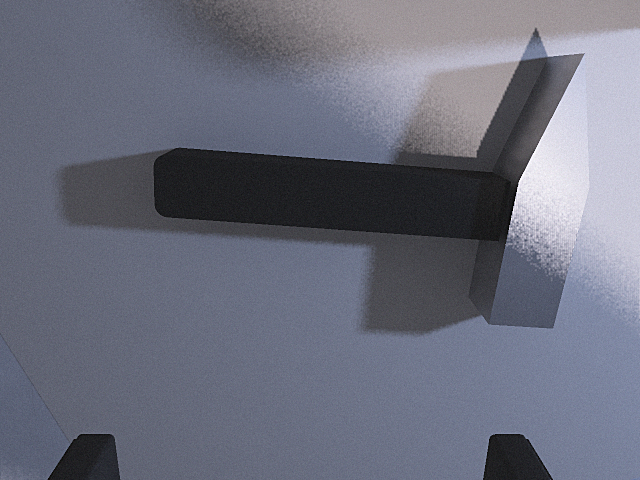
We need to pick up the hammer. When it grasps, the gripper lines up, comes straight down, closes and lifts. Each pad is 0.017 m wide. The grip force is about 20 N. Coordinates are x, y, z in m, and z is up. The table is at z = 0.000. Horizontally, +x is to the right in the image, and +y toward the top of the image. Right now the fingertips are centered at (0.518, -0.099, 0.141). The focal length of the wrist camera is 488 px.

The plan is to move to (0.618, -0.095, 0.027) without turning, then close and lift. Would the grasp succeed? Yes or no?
Yes

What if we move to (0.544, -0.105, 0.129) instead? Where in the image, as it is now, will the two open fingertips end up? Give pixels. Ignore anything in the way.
(248, 452) and (570, 452)

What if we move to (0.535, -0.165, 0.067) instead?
(248, 462) and (446, 462)

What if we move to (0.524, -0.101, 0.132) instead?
(160, 446) and (495, 446)

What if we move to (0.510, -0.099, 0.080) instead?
(162, 332) and (399, 333)

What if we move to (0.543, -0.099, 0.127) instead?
(240, 425) and (562, 425)
